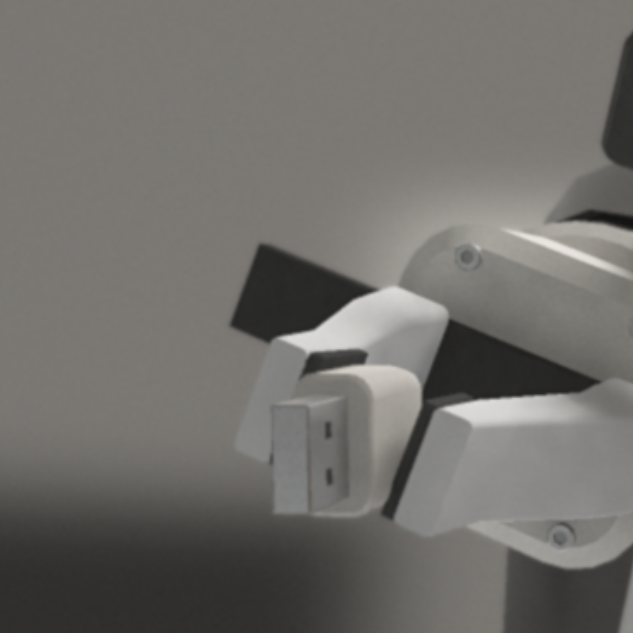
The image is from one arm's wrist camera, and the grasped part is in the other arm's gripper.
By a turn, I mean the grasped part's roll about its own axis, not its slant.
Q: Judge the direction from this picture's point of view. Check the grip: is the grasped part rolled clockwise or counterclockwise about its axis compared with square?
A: counterclockwise
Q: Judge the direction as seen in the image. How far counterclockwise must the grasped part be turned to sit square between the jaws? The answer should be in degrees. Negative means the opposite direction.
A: -22
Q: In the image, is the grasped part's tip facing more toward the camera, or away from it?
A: toward
